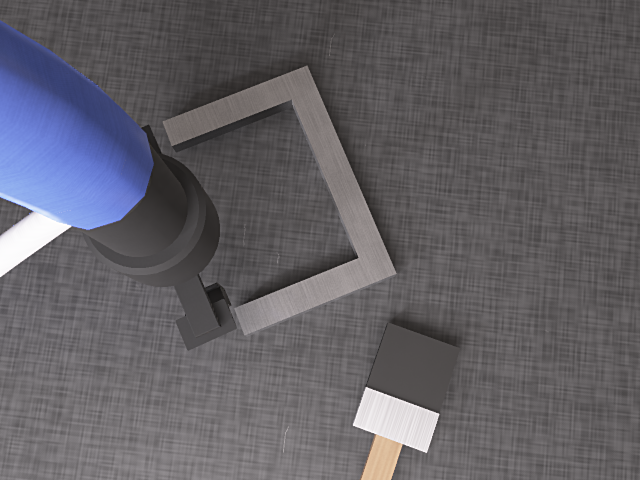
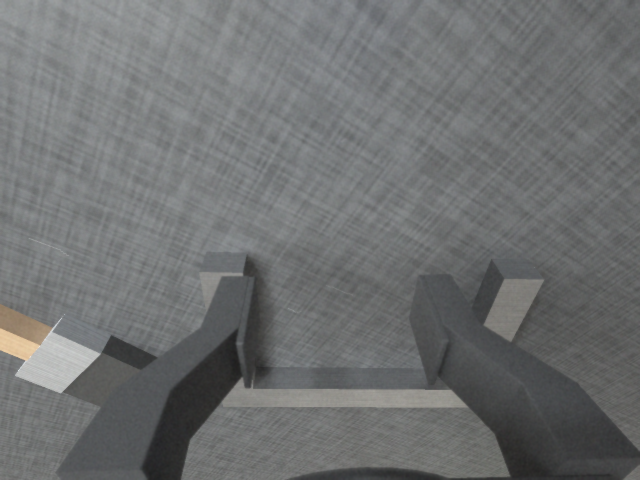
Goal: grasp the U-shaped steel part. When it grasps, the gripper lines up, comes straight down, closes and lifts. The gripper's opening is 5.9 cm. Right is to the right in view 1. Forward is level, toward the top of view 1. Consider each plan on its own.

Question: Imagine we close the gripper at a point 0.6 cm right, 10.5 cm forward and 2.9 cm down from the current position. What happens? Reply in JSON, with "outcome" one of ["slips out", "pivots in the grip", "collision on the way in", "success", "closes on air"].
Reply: {"outcome": "slips out"}

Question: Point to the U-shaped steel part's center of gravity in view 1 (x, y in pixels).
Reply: [299, 190]

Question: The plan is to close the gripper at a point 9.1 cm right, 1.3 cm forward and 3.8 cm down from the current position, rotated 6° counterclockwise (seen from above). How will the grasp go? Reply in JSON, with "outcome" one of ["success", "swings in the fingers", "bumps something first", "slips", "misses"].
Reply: {"outcome": "bumps something first"}

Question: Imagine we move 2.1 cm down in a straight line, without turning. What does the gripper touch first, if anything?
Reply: Nothing
